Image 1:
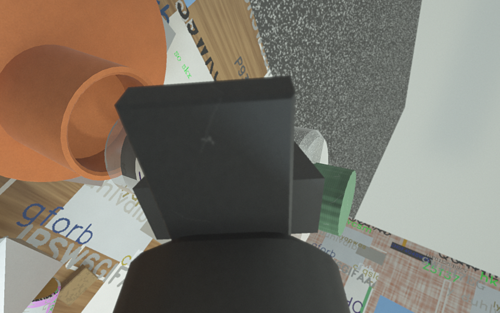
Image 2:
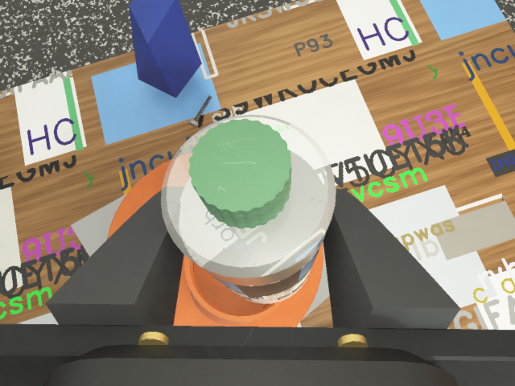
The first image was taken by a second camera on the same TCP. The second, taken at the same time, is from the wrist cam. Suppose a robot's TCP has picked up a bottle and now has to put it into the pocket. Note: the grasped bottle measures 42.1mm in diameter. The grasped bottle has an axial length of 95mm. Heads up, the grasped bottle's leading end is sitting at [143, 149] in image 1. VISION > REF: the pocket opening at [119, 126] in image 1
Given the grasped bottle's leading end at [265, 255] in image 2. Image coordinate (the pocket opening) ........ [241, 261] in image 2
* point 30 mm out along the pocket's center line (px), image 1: [170, 147]
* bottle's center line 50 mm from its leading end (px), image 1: [230, 172]
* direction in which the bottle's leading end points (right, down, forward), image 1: [-0.86, -0.19, 0.48]
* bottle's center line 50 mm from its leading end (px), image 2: [256, 224]
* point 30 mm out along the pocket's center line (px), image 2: [249, 246]
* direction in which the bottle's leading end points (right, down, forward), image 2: [0.08, 0.37, 0.93]
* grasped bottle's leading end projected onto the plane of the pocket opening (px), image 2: [261, 261]
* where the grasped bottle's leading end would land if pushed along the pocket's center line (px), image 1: [125, 141]

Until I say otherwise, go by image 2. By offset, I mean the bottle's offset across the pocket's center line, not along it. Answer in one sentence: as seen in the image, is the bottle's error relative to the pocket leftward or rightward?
Its error is rightward.

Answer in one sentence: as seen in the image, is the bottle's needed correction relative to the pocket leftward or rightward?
Its needed correction is leftward.

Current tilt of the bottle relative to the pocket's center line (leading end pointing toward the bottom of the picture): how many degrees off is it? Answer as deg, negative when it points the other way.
-2

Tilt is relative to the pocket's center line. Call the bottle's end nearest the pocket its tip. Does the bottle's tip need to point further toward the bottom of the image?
Yes

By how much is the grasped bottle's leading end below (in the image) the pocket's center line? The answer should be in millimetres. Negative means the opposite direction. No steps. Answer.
-0.5

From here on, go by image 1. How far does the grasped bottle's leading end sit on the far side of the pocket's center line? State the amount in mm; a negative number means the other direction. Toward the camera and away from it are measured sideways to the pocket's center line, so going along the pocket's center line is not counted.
7.9

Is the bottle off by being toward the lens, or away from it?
Away from the lens, 7.9 mm.
